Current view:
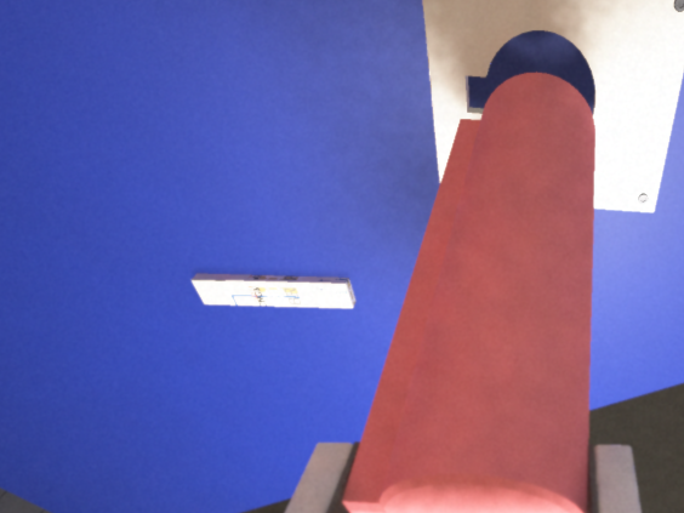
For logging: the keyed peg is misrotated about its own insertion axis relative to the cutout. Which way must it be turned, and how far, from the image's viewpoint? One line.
clockwise 3 degrees
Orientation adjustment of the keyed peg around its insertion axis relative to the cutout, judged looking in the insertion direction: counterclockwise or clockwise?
clockwise
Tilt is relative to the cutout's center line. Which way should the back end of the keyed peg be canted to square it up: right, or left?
It should be canted right.
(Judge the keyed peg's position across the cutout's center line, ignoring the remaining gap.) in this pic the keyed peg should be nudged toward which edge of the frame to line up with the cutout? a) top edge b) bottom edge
a
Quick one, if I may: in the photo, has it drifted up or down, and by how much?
Down, 5.1 mm
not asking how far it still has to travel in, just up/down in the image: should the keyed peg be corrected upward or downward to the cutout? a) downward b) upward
b
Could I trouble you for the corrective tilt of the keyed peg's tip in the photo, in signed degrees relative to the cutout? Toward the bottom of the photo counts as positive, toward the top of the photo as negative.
+11°
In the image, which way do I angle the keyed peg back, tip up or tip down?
Tip down
